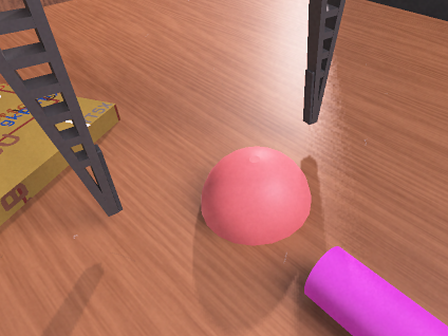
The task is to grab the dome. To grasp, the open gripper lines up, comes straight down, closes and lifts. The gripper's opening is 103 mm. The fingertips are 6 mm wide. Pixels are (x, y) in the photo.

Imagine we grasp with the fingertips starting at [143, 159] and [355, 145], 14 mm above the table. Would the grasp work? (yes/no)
no
